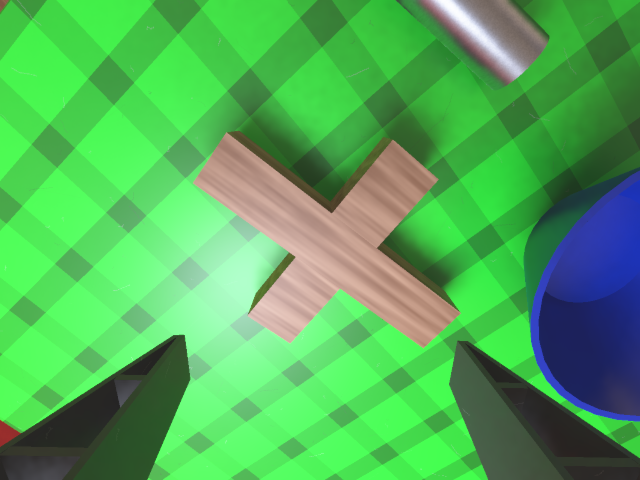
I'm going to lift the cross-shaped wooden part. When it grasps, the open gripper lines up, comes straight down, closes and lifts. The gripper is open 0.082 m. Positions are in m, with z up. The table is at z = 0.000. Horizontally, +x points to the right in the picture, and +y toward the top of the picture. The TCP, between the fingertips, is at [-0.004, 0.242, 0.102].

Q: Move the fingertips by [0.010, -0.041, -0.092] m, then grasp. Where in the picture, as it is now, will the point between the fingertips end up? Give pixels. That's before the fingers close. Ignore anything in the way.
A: [337, 314]

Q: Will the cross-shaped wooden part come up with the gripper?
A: No.
